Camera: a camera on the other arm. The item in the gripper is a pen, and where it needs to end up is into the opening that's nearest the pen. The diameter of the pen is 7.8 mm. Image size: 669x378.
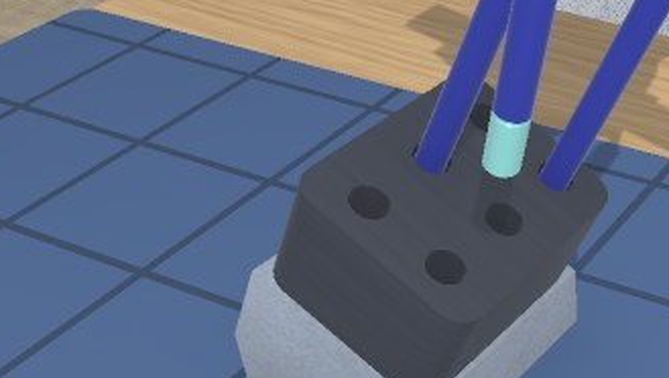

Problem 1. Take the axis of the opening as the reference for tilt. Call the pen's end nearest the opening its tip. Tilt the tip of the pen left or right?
Left
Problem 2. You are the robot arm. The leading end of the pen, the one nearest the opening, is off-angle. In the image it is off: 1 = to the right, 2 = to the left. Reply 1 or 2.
1
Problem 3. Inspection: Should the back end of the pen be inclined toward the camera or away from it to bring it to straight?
The back end should be inclined 3° toward the camera.
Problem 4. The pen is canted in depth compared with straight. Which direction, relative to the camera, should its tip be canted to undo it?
Away from the camera
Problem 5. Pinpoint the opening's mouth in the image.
[445, 267]
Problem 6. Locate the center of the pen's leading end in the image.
[500, 167]
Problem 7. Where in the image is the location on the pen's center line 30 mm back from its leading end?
[526, 44]
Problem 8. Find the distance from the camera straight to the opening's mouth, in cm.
26.1 cm
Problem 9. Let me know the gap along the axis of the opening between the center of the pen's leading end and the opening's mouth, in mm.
36.8 mm
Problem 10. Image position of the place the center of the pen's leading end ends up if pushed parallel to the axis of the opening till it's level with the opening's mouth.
[448, 272]
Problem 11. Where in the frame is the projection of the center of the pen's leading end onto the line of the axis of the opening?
[497, 162]
